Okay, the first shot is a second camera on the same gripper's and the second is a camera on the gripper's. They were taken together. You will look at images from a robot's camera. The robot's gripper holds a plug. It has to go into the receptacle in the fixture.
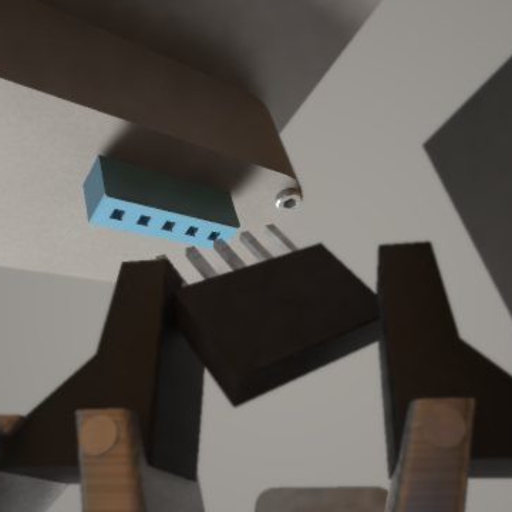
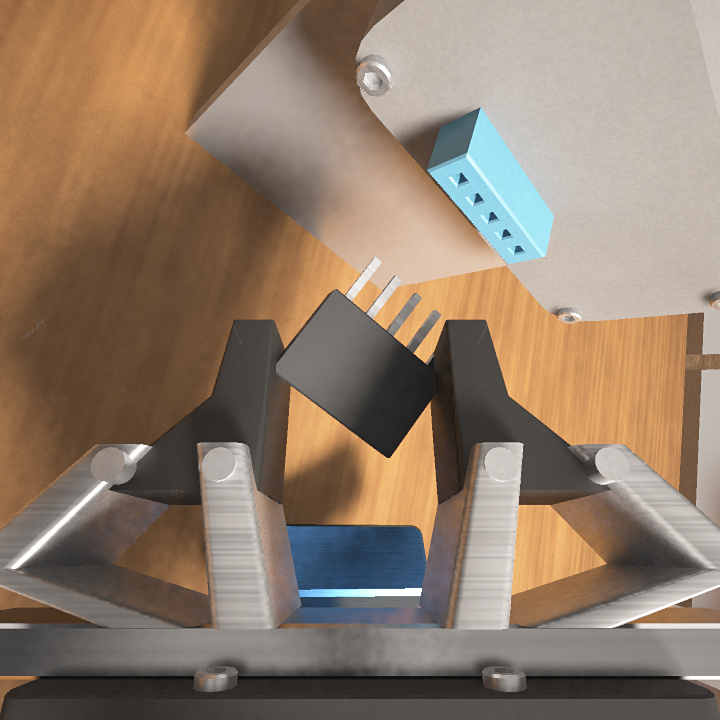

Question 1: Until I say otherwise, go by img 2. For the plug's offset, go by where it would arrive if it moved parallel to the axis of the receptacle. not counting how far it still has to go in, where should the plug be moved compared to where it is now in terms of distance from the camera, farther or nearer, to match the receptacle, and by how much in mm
nearer, 8.4 mm

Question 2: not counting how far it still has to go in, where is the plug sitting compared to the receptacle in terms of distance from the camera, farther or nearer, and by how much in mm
farther, 8.4 mm

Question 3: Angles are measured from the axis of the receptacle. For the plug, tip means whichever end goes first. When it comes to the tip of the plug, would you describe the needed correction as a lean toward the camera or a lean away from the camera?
Away

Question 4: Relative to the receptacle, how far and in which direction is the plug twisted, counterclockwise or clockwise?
It's twisted 22° counterclockwise.

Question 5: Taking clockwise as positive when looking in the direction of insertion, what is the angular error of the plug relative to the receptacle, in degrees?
-22°

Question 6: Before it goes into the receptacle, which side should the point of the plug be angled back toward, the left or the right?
It should be angled back toward the left.

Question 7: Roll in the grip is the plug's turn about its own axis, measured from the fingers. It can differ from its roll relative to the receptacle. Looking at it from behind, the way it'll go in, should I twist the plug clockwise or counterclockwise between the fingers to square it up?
counterclockwise

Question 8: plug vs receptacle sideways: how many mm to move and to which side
8.8 mm, right

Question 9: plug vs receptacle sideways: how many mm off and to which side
8.8 mm, left

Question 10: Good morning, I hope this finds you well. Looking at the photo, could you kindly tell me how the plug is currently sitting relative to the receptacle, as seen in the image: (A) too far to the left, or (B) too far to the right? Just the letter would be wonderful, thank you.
A
